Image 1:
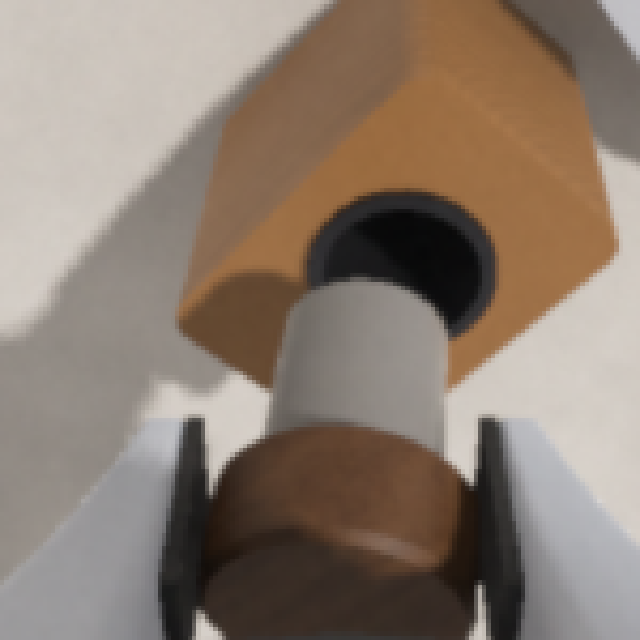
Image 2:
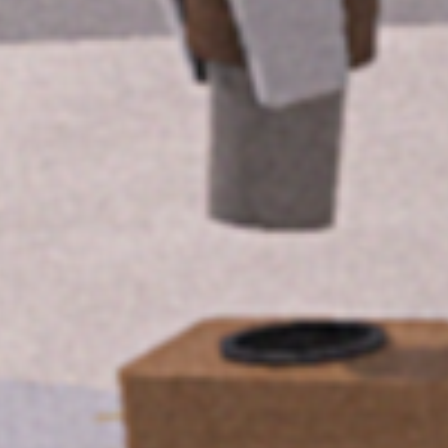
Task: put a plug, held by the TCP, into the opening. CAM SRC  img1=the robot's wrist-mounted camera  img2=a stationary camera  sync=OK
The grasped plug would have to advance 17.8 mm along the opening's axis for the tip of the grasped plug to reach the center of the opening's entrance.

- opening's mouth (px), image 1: (402, 276)
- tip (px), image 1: (365, 339)
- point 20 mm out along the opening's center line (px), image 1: (401, 381)
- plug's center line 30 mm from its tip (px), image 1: (340, 569)
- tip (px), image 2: (270, 219)
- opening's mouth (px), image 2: (301, 337)
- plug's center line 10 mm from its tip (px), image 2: (274, 147)
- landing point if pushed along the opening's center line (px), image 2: (284, 346)
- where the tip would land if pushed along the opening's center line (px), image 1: (369, 249)

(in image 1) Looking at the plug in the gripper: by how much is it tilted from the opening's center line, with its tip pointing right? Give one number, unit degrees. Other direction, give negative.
2.9

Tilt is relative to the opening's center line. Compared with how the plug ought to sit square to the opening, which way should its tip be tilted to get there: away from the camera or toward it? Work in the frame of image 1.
Away from the camera

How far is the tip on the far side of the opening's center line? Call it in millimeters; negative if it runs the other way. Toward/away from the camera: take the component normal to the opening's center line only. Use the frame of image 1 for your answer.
-4

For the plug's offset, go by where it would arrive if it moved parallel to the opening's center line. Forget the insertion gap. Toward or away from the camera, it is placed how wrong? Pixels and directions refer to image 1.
Too much toward the camera
